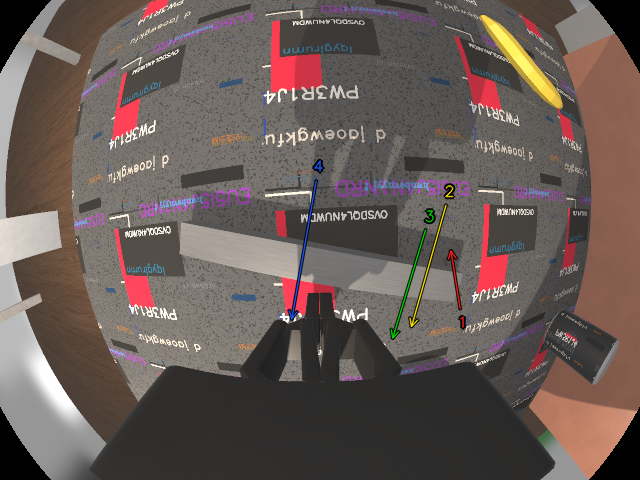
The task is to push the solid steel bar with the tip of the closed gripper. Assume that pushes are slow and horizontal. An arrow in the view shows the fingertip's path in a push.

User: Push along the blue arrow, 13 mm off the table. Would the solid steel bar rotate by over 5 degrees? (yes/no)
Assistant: yes
